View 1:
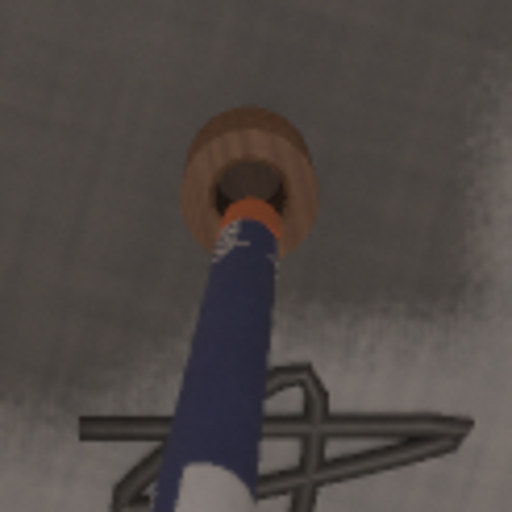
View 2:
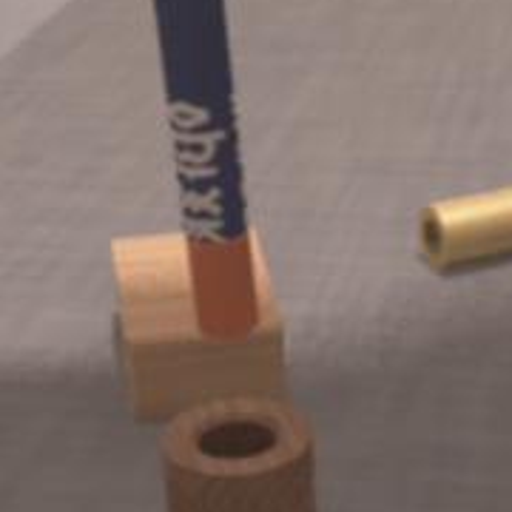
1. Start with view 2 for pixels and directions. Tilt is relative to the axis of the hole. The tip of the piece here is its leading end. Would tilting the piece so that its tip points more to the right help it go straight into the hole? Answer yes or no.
no

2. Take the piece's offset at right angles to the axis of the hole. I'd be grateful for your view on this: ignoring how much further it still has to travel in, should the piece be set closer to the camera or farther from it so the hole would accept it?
farther

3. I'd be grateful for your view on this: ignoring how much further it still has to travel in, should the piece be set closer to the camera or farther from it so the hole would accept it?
farther

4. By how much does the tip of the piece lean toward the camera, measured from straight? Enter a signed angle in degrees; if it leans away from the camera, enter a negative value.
-2°

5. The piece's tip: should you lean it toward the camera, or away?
toward

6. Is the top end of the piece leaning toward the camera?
Yes
